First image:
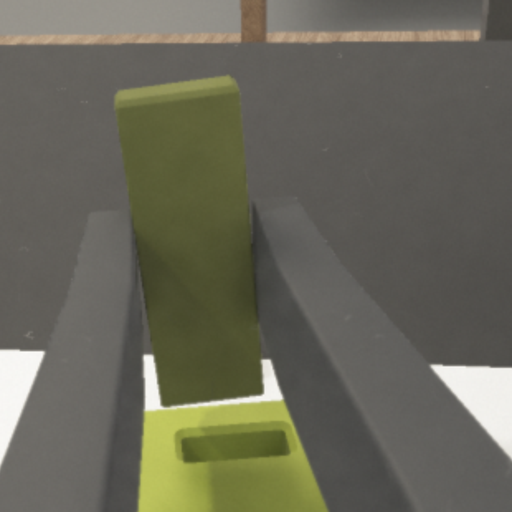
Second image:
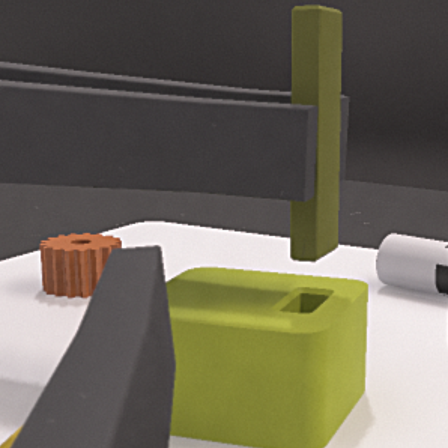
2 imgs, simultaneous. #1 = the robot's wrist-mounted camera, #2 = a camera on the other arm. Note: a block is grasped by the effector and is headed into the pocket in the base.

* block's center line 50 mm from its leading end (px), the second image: [317, 68]
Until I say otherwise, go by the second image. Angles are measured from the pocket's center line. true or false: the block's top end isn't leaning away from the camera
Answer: false
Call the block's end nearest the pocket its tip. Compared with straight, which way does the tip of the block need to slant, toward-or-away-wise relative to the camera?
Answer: Away from the camera
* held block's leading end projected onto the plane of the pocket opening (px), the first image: [213, 438]
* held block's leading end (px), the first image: [211, 393]
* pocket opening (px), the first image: [234, 441]
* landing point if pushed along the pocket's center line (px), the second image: [314, 296]
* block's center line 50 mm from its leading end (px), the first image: [185, 170]
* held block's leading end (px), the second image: [314, 255]
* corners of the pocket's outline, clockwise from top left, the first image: [180, 432], [284, 424], [291, 450], [182, 459]
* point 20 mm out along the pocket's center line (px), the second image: [304, 228]
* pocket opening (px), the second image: [303, 299]
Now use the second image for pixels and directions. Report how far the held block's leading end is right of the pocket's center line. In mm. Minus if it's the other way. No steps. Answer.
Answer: +2.8
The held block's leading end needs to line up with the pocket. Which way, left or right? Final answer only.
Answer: left
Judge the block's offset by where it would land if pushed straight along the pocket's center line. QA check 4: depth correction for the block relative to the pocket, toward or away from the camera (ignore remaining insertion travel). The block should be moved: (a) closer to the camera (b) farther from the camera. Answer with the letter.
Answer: a
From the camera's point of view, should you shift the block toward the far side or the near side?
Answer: The near side
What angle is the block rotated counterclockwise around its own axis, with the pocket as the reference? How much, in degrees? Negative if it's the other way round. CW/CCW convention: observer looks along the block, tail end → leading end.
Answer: 0
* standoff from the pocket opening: 11.6 mm
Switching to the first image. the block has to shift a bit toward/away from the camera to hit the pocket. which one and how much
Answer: toward, 1.2 mm
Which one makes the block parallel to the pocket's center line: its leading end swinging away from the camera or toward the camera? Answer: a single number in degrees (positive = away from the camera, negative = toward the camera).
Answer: -1
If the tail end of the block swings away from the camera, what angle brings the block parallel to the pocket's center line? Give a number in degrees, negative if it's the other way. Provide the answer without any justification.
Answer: +1
